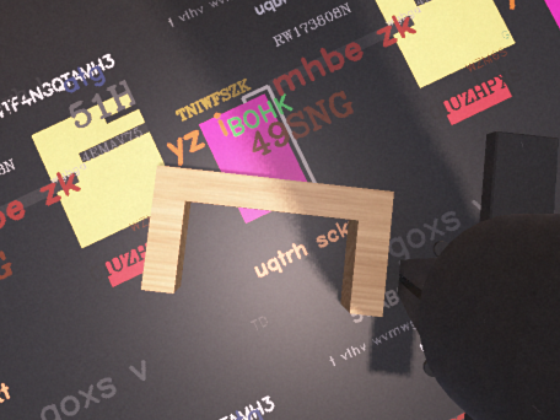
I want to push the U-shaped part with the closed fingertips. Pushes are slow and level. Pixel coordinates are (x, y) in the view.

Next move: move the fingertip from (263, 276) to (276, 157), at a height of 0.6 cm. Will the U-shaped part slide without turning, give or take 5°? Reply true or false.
true

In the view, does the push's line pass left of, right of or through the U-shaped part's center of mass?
Through it

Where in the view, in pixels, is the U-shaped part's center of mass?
(269, 220)

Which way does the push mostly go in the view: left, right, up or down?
up
